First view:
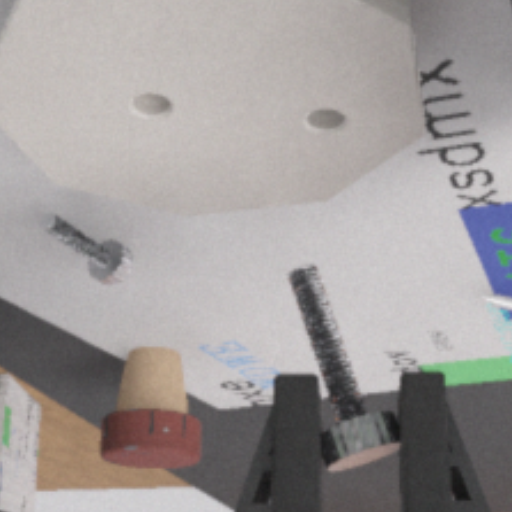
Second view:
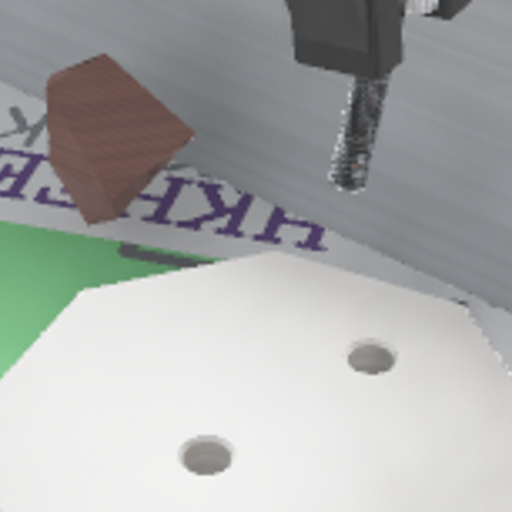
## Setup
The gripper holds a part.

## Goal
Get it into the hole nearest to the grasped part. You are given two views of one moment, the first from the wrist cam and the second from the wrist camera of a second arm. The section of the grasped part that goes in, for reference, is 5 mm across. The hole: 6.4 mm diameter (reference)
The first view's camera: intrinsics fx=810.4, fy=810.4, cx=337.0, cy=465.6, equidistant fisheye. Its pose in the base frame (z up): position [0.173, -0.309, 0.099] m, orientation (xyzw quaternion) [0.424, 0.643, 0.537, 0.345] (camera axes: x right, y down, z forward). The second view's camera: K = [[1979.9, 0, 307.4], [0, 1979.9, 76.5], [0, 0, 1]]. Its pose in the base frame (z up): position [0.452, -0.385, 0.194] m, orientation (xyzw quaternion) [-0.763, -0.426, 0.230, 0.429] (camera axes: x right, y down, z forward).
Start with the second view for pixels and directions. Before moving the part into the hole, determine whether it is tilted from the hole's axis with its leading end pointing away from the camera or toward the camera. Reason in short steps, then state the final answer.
If it were straight, the part would be seen about 55° from end-on
It's seen about 70° from end-on
Its rear end leans 70 - 55 = 15° away from the camera, so its leading end points toward the camera
=> toward
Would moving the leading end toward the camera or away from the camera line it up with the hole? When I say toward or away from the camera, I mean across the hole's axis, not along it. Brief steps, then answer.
The second view: leading end at (346, 185), hole at (371, 356)
The first view: leading end at (302, 271), hole at (325, 121)
Let g be the gap along the axis, d the offset away from the second view's camera, and s the offset to the right in the second view
s ≈ -4.1 mm
In the second view it looks 21.7 mm out along the axis: 0.77 g + 0.64 d + 0.01 s = 21.7
In the first view it looks 22.9 mm out along the axis: 0.82 g - 0.31 d + 0.49 s = 22.9
Solving: g = 29.7 mm, d = -1.8 mm
=> away
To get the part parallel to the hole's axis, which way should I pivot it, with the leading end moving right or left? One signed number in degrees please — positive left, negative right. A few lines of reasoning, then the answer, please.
Leading end at (346, 185)
10 mm back along its center line: (362, 113)
If it were straight, that would be at (348, 120)
The difference has a component of 14.1 px right
At about 7.88 px/mm, that's 14.1 / 7.88 = 1.8 mm
Its rear end leans asin(1.8 / 10) = 10° that way, so its leading end points left
=> -10
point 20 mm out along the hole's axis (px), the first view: (326, 223)
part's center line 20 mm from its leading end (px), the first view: (343, 391)
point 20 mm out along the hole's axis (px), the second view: (375, 239)
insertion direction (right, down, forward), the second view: [-0.02, 0.85, 0.53]
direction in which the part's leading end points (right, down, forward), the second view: [-0.20, 0.93, 0.30]
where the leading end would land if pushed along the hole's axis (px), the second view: (340, 363)
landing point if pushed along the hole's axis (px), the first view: (303, 113)
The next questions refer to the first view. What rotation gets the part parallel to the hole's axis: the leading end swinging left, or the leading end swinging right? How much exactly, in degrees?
18° right
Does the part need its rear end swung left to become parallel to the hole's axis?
yes
